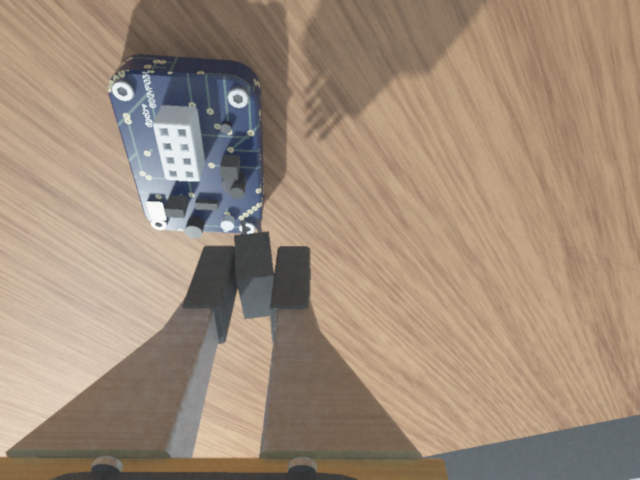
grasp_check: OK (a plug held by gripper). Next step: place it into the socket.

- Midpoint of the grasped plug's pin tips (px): (253, 236)
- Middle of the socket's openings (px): (177, 154)
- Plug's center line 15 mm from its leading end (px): (255, 269)
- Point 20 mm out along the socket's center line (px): (161, 198)
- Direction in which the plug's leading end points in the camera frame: [-0.16, -0.73, 0.67]
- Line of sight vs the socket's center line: 39.5 deg
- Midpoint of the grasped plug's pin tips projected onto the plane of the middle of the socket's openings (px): (253, 230)
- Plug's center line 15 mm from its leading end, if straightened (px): (248, 269)
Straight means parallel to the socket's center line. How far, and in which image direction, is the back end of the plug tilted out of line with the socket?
8.9° to the right
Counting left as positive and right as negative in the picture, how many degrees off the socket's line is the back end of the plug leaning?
-8.9°
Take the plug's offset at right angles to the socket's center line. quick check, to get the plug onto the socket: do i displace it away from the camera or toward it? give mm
toward the camera, 24.8 mm
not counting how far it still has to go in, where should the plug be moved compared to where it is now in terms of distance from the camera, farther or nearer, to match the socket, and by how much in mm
nearer, 24.8 mm
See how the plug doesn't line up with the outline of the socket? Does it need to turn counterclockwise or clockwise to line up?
clockwise
